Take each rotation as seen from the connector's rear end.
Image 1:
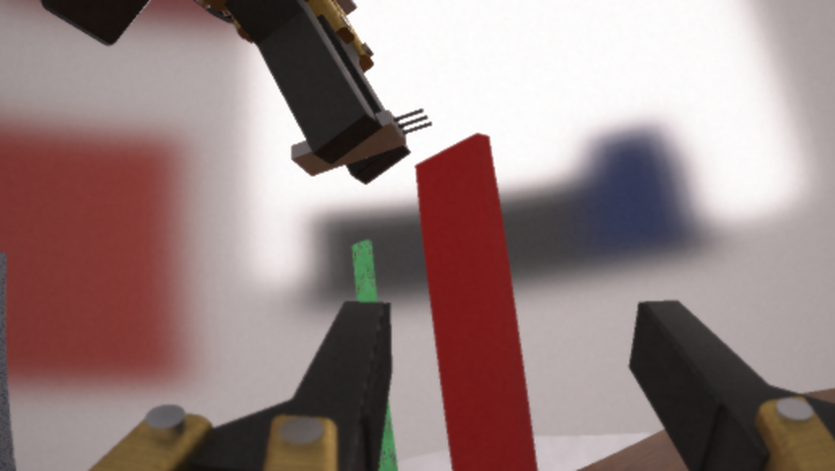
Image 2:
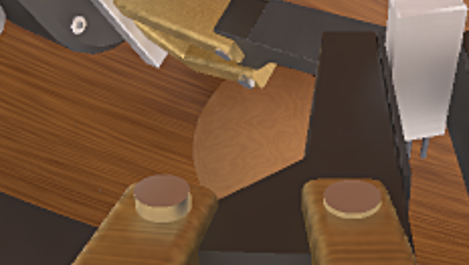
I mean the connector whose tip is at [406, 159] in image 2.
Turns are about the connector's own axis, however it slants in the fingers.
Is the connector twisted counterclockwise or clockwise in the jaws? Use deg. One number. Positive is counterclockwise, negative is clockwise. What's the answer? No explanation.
11
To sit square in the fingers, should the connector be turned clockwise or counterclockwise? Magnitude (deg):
clockwise, 11°
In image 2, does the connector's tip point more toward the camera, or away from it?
away
